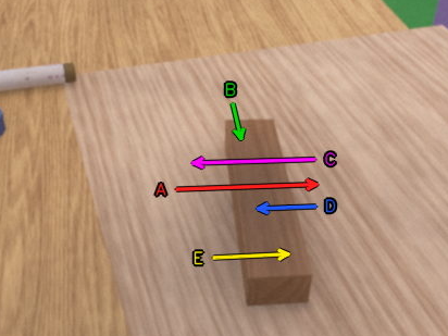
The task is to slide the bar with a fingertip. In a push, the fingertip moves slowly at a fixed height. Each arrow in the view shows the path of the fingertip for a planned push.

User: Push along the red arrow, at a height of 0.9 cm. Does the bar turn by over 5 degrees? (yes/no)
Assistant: yes
